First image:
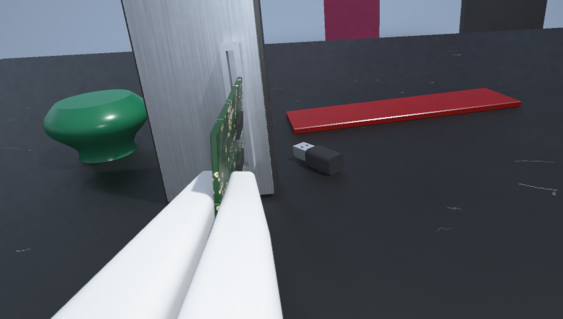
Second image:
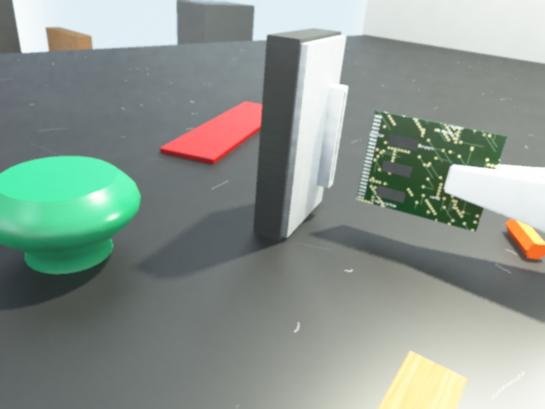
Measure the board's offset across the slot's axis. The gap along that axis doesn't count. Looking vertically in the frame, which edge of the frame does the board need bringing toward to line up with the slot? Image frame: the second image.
The top edge
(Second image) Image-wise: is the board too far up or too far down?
Too far down
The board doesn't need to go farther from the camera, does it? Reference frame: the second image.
No, it doesn't.
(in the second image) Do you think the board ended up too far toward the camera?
No
